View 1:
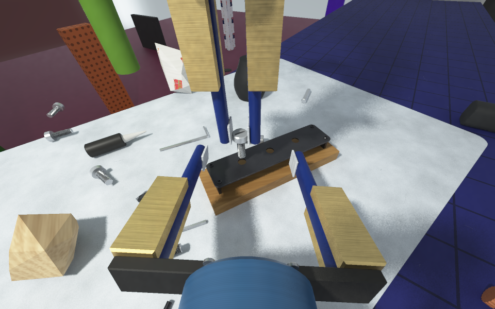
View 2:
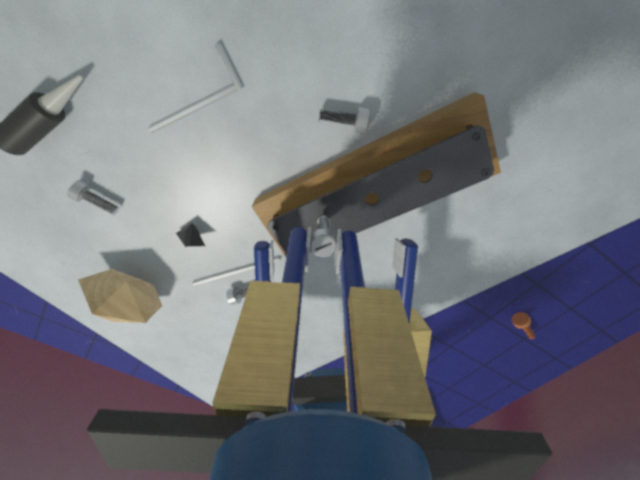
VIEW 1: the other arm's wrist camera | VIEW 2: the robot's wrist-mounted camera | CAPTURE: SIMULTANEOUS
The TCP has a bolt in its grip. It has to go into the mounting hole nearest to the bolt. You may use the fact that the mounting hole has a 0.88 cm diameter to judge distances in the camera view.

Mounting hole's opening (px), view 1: (242, 161)
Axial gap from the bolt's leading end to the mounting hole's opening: 5.8 mm
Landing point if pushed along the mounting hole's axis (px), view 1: (242, 159)
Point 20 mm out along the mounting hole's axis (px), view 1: (240, 147)
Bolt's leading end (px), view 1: (241, 155)
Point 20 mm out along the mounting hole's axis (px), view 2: (323, 236)
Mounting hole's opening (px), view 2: (323, 220)
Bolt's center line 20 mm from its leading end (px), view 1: (240, 141)
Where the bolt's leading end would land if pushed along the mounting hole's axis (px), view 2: (323, 216)
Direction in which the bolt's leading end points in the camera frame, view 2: [0.02, -0.53, 0.85]

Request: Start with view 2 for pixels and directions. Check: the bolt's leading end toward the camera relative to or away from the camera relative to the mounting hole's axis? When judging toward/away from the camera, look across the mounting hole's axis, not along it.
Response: Toward
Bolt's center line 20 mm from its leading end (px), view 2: (323, 236)
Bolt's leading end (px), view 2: (323, 220)
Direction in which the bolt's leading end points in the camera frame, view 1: [0.04, 0.69, 0.72]
